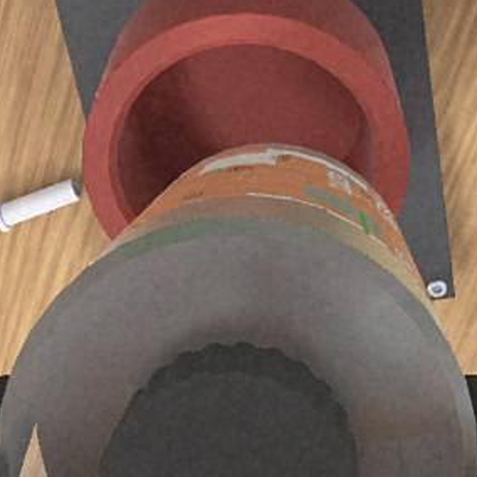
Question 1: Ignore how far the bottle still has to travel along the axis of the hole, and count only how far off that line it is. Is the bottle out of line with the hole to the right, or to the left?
right
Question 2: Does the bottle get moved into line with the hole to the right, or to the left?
left
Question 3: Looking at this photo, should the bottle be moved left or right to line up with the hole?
It should be moved left.
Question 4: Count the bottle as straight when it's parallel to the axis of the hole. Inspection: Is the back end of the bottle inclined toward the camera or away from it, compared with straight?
The back end is inclined 21° toward the camera.
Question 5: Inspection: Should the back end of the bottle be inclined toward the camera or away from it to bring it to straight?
The back end should be inclined 21° away from the camera.
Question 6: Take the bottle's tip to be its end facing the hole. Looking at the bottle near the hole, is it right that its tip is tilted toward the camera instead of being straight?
No
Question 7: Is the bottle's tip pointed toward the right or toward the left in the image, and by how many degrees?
Toward the right, 3°
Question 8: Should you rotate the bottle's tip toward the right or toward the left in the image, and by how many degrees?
Toward the left, 3°
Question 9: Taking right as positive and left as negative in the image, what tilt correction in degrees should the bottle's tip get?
-3°
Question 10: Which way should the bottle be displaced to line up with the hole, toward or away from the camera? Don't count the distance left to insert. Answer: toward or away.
toward
